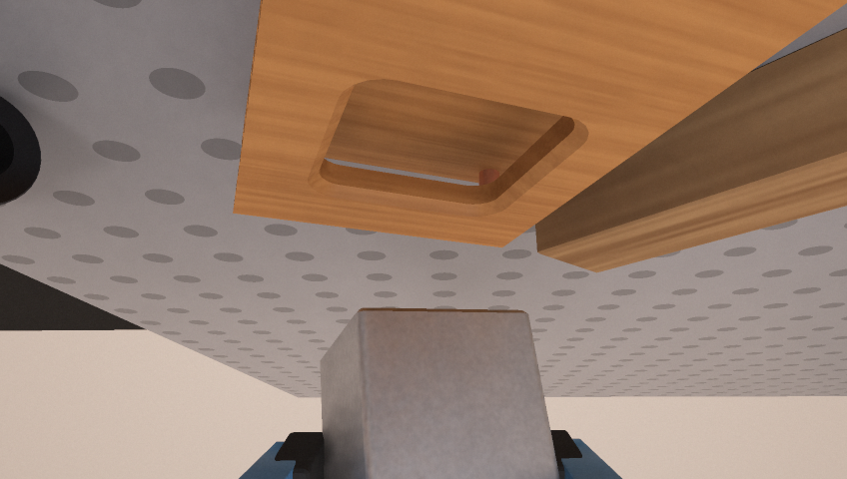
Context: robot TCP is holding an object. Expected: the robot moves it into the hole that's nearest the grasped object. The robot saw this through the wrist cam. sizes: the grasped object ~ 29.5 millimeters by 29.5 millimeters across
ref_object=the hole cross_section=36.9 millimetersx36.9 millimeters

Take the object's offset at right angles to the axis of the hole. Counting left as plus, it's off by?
4 mm

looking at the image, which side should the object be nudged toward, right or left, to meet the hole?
right

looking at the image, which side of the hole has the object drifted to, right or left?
left

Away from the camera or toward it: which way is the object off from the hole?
away

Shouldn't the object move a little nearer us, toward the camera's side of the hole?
Yes

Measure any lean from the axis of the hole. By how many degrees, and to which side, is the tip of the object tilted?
6° to the left

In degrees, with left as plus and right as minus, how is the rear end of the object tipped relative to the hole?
-6°

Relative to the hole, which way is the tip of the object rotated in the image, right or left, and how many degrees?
Left, 6 degrees

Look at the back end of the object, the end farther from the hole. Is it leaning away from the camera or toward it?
Toward it

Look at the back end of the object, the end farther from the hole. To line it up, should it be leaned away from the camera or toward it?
Away

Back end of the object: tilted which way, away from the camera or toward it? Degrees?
Toward the camera, 4°
